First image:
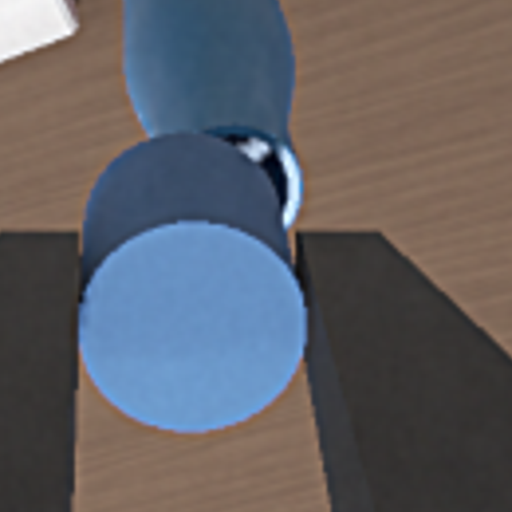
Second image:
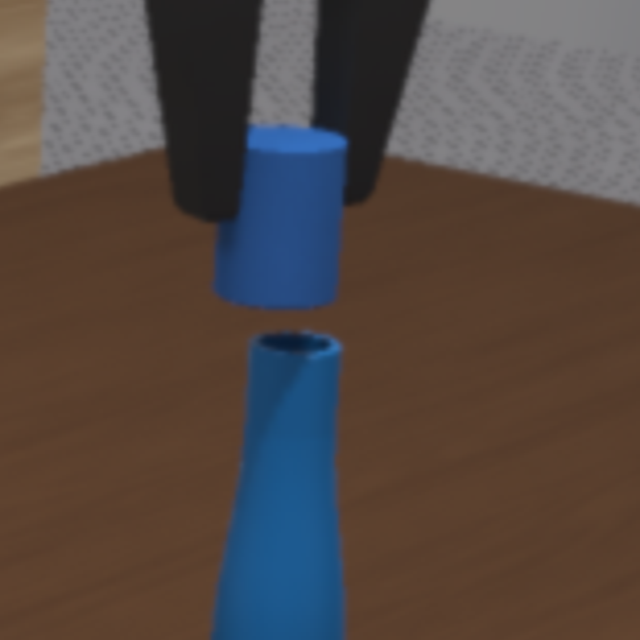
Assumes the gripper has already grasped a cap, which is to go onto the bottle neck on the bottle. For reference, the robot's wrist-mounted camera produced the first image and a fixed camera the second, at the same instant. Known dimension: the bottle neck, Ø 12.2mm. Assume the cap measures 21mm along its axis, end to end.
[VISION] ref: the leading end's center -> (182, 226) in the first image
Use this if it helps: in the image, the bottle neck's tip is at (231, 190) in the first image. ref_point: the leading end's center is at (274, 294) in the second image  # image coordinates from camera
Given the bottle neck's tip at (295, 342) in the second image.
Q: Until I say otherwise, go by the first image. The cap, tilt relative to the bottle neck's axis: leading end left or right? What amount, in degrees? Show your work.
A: Leading end at (182, 226)
20 mm back along its center line: (191, 324)
If it were straight, that would be at (191, 324)
The difference has a component of 0.0 px right
At about 13.95 px/mm, that's 0.0 / 13.95 = 0.0 mm
Its tail end leans asin(0.0 / 20) = 0° that way
So: 0°
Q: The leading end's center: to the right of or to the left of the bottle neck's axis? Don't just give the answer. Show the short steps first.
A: Leading end at (182, 226), bottle neck at (231, 190)
Gap along the axis ≈ 7.2 mm
Pushed straight on, it lands at (179, 196)
Its miss has a component of 51.5 px left
Scale that way ≈ 11.73 px/mm
Offset = 51.5 / 11.73 = 4.4 mm
So: left
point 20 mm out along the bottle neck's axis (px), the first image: (246, 279)
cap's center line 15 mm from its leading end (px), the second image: (281, 183)
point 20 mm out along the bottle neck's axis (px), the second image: (304, 195)
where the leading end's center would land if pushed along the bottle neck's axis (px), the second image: (271, 347)
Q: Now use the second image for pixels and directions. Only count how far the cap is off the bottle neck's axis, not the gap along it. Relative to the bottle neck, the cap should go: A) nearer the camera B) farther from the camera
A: B
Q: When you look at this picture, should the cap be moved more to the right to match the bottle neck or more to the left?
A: right
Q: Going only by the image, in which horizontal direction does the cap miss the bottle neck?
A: Leftward
